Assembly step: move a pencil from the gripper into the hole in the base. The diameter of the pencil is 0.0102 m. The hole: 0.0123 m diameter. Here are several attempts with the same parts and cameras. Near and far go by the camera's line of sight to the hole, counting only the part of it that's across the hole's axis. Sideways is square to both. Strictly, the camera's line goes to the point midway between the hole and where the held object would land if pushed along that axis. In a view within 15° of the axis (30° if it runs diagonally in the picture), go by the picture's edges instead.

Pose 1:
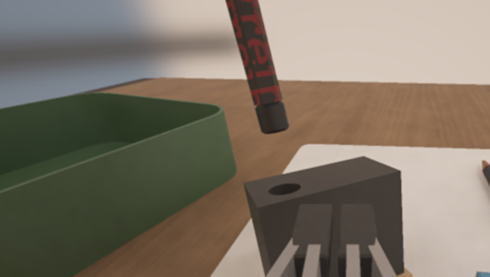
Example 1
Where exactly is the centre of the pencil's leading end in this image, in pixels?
[276, 131]

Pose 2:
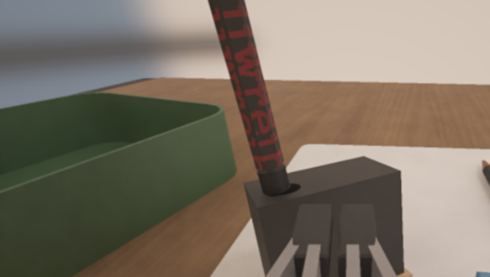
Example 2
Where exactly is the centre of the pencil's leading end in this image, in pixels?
[277, 191]

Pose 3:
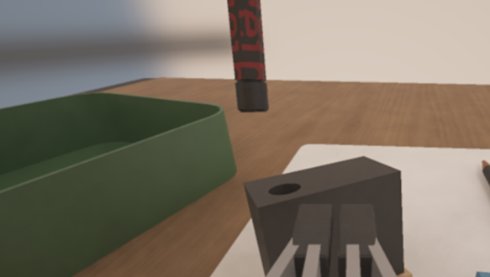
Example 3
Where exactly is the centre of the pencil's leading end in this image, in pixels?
[253, 112]

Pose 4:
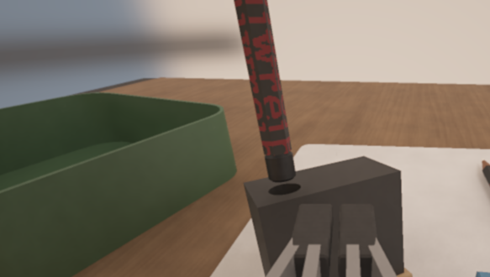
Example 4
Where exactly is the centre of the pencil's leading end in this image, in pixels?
[282, 178]

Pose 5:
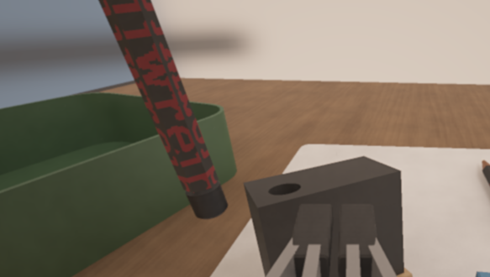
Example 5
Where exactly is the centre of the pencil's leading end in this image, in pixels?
[212, 211]

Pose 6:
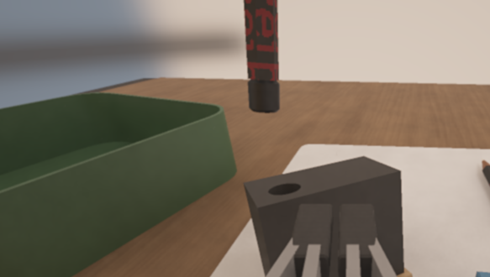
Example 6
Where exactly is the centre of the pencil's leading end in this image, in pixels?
[264, 111]

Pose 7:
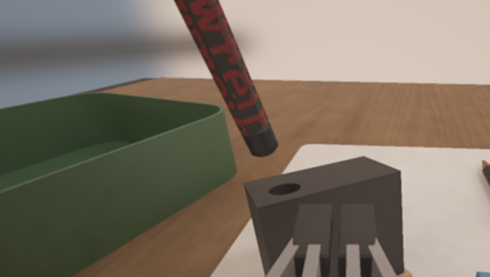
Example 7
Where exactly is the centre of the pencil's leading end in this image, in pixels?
[265, 150]

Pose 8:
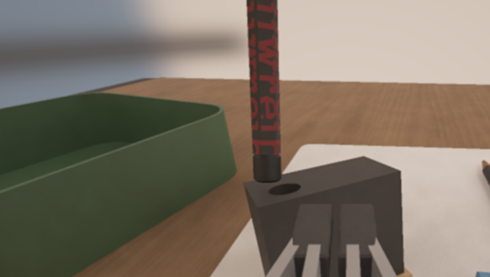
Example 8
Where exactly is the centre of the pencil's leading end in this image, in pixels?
[267, 180]
